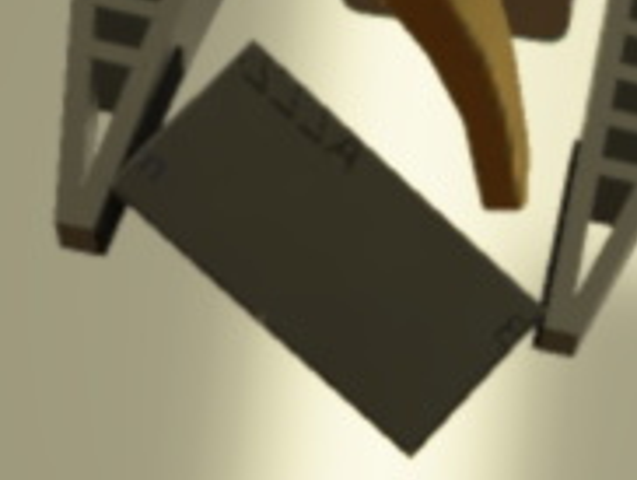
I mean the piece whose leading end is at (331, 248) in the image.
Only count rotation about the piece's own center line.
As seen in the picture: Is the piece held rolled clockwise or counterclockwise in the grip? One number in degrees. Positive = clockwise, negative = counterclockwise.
30
